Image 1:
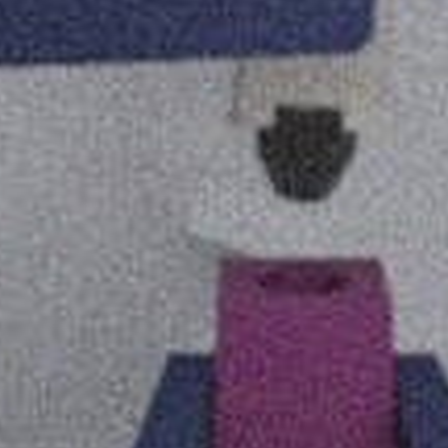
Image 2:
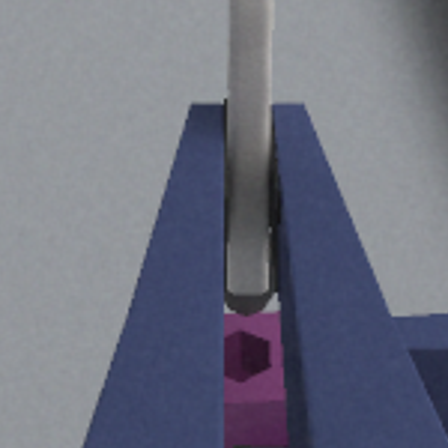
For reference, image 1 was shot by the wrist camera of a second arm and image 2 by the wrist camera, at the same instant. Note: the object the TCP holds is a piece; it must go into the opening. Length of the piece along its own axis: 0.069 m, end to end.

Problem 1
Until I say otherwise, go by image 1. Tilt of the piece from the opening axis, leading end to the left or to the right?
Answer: left

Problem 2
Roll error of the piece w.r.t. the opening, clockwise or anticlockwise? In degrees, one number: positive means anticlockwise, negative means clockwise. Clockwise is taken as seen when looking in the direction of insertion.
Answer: 0

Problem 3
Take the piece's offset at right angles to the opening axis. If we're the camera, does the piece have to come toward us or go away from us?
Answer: away from us

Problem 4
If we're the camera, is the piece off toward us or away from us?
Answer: toward us
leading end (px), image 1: (302, 194)
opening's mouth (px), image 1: (302, 280)
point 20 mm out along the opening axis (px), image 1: (303, 131)
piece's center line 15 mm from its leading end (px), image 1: (309, 81)
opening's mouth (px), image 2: (240, 355)
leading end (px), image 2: (246, 303)
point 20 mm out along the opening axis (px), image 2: (234, 269)
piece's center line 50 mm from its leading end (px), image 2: (248, 60)
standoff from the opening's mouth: 1.21 cm
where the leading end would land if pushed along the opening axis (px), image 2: (249, 355)
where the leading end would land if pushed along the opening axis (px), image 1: (302, 285)

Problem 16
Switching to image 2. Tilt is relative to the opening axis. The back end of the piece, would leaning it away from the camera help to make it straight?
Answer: No

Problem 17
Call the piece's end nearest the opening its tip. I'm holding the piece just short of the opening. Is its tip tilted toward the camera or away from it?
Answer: Toward the camera.
